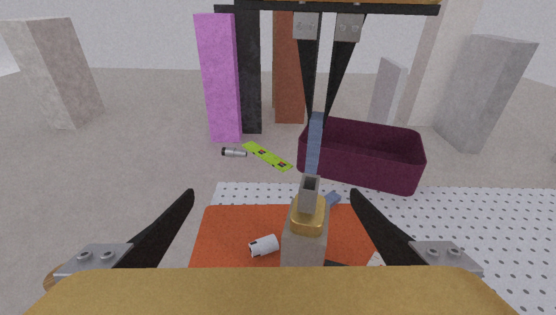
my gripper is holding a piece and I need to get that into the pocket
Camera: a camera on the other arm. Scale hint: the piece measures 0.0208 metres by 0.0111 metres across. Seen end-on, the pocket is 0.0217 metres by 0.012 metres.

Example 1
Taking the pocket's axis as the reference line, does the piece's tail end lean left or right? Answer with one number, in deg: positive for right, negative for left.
0

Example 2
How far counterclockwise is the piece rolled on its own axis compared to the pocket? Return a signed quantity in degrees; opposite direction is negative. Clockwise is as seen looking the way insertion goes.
0

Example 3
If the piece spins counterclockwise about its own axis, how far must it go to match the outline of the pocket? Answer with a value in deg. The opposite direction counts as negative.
0

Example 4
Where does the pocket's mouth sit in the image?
(309, 182)

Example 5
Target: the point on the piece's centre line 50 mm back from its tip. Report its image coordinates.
(316, 121)

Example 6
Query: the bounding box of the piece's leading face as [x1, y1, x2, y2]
[305, 161, 317, 174]

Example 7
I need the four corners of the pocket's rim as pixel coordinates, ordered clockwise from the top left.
(305, 175), (316, 176), (314, 189), (302, 187)

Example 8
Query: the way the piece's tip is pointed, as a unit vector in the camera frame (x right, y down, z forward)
[-0.02, 0.84, 0.54]

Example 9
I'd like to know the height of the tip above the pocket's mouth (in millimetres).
17.8 mm
